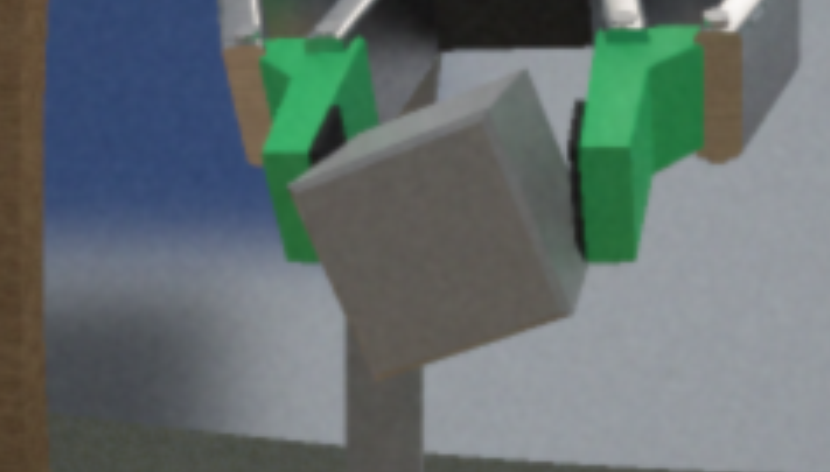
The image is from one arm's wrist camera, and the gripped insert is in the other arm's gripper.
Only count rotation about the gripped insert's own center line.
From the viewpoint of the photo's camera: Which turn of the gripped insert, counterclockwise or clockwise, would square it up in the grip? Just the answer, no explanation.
Clockwise

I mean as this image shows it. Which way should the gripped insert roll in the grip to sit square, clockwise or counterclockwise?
Clockwise
